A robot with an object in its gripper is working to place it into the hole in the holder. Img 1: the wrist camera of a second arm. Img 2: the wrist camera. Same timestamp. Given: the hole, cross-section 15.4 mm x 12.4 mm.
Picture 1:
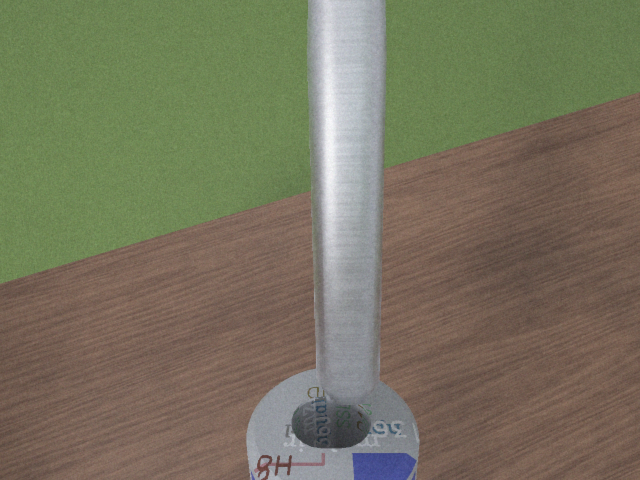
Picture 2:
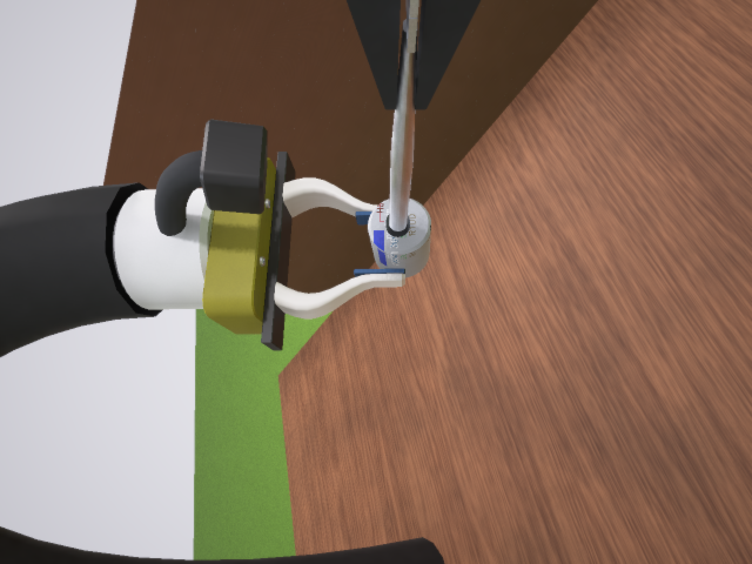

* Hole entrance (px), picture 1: [331, 420]
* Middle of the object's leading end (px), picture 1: [348, 395]
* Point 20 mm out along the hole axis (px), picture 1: [329, 329]
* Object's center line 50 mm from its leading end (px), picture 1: [346, 113]
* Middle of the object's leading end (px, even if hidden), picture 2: [397, 224]
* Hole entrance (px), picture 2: [398, 223]
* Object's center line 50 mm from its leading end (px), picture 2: [401, 168]
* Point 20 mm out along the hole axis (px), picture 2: [396, 204]
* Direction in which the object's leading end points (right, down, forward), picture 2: [0.00, 0.33, 0.94]
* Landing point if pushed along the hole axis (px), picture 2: [398, 229]
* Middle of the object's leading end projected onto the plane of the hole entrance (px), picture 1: [347, 419]

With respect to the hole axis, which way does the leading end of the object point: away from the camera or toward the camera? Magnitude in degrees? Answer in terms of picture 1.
Toward, 4 degrees

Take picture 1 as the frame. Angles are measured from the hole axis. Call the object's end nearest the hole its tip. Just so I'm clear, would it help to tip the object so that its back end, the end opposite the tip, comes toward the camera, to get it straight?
Yes

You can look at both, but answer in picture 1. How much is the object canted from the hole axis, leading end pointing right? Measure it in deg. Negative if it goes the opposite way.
0

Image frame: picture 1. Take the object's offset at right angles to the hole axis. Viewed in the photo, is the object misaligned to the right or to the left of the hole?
Right

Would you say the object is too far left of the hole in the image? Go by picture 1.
No

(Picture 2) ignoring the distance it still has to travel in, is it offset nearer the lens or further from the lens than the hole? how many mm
nearer the lens, 3.3 mm

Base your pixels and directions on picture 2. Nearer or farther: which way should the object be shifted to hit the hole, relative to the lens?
Farther
